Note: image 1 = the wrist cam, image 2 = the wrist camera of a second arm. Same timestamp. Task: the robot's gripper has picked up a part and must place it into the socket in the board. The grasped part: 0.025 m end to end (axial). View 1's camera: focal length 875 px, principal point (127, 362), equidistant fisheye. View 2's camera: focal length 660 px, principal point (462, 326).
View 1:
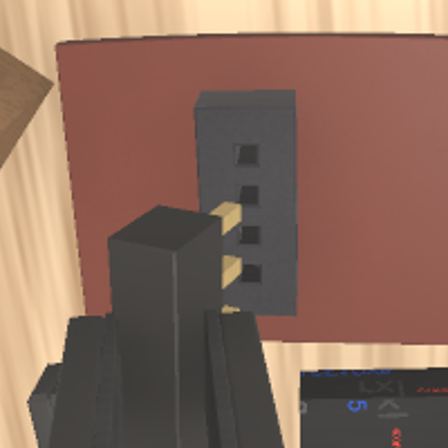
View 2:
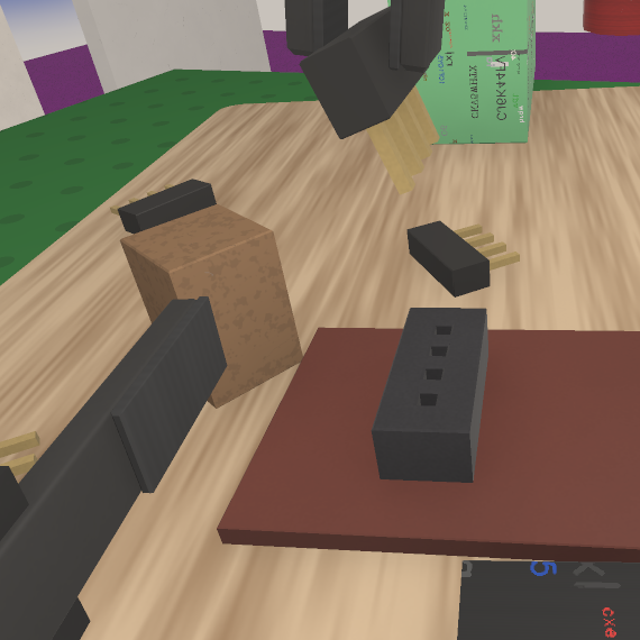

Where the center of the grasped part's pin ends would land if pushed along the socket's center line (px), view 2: (438, 347)
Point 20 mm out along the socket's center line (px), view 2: (427, 278)
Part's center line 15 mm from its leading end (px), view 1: (182, 335)
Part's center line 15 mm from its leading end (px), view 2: (383, 84)
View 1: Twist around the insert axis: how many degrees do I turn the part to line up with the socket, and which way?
2°, counterclockwise
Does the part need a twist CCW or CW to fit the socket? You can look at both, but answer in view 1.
It needs a 2° twist CCW.
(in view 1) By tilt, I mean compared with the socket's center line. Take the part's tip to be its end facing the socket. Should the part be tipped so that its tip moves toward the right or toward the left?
Its tip should move toward the left.
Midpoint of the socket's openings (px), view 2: (435, 360)
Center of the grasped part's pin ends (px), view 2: (421, 163)
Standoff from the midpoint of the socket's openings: 0.0411 m
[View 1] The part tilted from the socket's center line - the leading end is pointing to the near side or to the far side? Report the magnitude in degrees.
3° to the near side
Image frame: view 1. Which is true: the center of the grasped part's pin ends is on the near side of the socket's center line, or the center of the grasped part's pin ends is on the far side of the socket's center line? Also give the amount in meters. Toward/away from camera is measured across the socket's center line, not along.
0.0047 m to the near side
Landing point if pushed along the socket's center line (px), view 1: (247, 192)
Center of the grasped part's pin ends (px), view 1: (232, 289)
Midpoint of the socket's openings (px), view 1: (248, 216)
